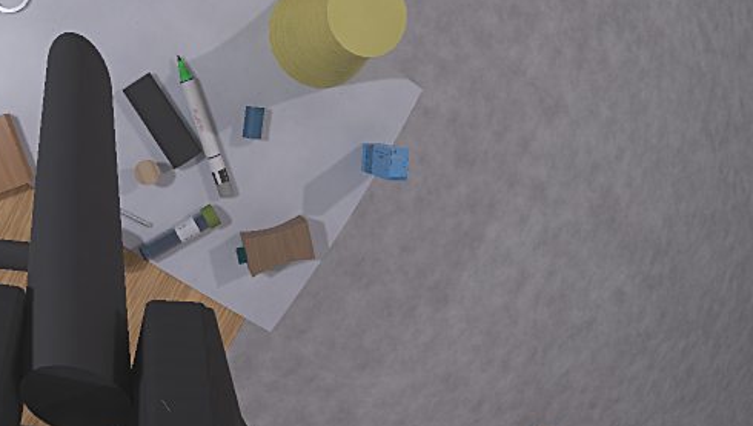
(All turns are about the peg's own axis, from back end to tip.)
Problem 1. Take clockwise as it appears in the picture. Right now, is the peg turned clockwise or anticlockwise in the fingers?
anticlockwise
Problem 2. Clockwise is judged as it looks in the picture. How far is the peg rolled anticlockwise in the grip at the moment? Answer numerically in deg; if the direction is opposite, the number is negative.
16.9
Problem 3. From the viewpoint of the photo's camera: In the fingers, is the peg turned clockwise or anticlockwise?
anticlockwise
